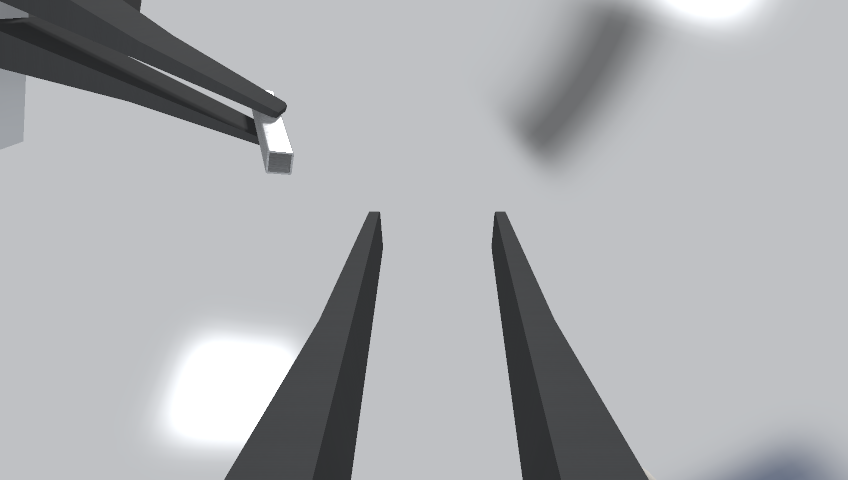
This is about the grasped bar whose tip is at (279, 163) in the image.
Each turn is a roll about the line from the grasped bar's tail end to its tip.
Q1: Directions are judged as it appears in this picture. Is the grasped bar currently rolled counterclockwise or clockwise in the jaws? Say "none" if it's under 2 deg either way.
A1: Counterclockwise

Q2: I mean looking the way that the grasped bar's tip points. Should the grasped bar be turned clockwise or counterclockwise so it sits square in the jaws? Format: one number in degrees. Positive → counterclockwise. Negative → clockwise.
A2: +11
